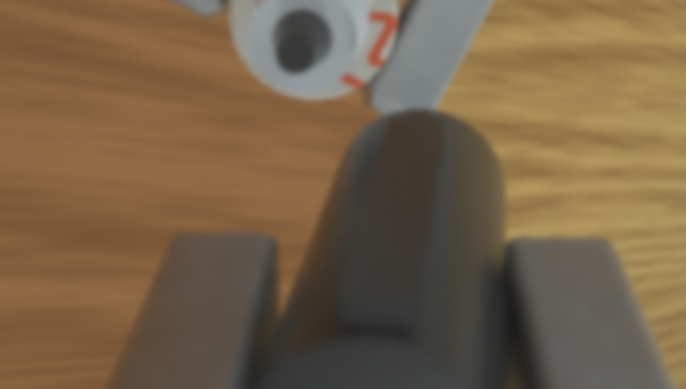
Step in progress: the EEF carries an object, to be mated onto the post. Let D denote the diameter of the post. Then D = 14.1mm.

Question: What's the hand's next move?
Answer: Swing the object's back end 2 degrees to the right, pivoting on its leading end. Shift the object 16.0 mm to the left and 8.1 mm nearer to the camera. Then slide it straight on.
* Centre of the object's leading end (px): [420, 190]
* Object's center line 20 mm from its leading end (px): [407, 260]
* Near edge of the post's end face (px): [298, 37]
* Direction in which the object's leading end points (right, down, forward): [0.14, -0.24, 0.96]
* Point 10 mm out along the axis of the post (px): [285, 77]
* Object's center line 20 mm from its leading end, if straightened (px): [416, 260]
